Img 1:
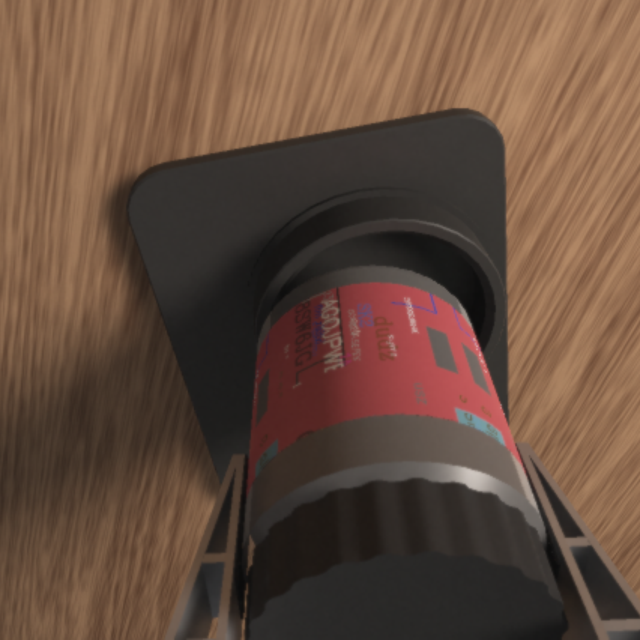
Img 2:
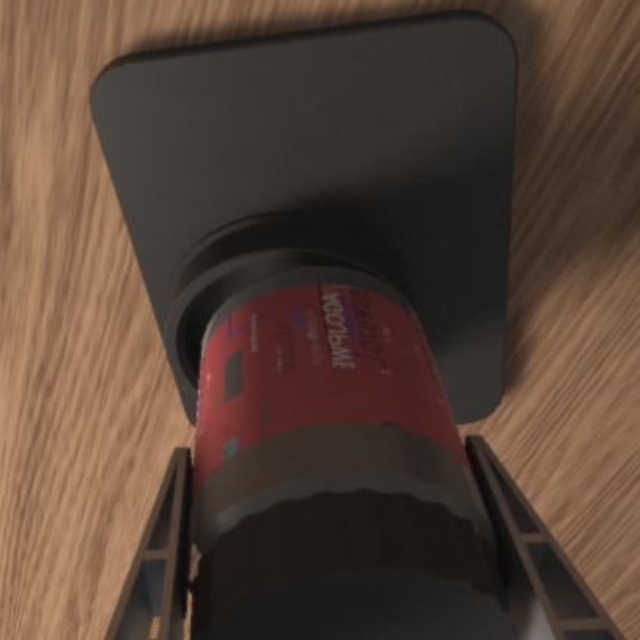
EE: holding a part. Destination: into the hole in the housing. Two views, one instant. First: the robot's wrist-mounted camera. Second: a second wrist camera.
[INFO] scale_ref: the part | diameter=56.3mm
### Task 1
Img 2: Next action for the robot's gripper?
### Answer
Swing the part's rear end 4 deg left, pivoting on its leading end. Move the part 5.2 mm left and 3.5 mm to the far side. Then push it straight in.
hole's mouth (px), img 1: [382, 329]
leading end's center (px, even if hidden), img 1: [364, 347]
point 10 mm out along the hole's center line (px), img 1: [390, 356]
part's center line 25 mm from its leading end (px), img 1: [375, 425]
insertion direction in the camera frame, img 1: [-0.11, -0.46, 0.88]
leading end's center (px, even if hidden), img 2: [311, 348]
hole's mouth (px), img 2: [291, 351]
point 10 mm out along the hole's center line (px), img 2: [291, 381]
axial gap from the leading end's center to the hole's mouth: 2.3 mm
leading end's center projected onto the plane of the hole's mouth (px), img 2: [311, 342]
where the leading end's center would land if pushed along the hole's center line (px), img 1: [363, 342]
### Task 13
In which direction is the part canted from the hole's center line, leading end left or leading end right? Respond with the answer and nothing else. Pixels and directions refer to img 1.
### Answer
right
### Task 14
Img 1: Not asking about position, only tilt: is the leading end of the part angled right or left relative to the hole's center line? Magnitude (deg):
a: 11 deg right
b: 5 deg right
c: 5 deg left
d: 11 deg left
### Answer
b
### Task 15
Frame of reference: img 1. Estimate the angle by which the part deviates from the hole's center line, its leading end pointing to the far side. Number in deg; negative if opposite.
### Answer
0
